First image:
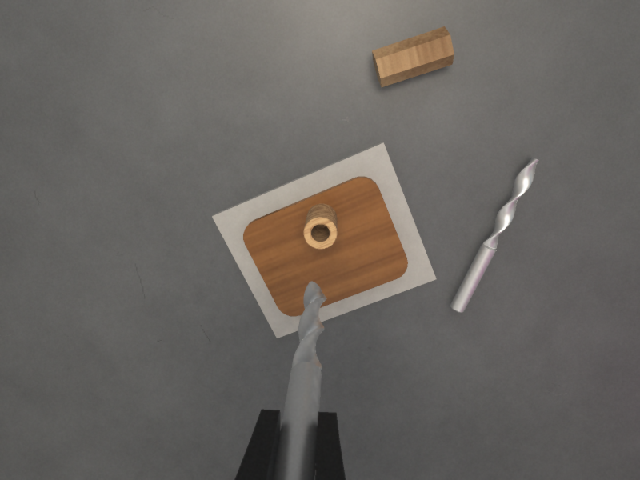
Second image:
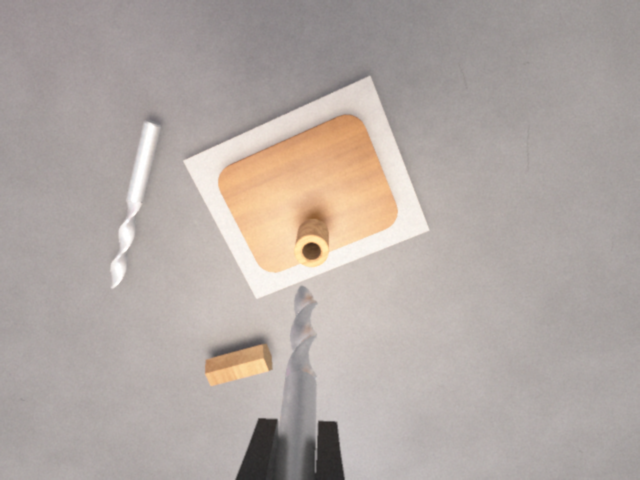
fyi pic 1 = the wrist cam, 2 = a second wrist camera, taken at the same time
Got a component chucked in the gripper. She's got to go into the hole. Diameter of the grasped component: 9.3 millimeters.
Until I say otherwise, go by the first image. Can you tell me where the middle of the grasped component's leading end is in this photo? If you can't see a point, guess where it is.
(316, 290)
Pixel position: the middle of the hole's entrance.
(320, 233)
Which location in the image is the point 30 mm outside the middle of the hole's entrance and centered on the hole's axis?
(318, 253)
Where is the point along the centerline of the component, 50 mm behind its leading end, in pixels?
(307, 359)
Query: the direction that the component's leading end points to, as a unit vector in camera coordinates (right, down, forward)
[0.04, -0.33, 0.94]
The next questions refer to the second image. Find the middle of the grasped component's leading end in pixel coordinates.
(306, 294)
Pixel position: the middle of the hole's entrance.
(311, 251)
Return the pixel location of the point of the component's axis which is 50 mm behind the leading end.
(301, 368)
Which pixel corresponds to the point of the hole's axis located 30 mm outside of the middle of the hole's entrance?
(309, 275)
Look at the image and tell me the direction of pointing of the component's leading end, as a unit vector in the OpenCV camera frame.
[0.00, -0.33, 0.94]
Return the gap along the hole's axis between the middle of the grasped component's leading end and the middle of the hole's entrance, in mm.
60.1 mm
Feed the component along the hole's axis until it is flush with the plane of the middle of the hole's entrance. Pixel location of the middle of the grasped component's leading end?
(311, 243)
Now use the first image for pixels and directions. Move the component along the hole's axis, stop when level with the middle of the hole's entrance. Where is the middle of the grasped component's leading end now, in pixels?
(320, 241)
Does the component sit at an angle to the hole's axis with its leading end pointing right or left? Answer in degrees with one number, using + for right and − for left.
1
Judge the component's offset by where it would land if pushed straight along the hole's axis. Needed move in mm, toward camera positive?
4.6 mm
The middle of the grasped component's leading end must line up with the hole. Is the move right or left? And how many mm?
Left, 0.5 mm
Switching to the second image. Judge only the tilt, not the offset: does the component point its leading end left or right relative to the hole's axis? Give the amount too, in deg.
Left, 1°
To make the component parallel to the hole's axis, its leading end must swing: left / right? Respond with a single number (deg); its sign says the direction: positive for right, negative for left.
1
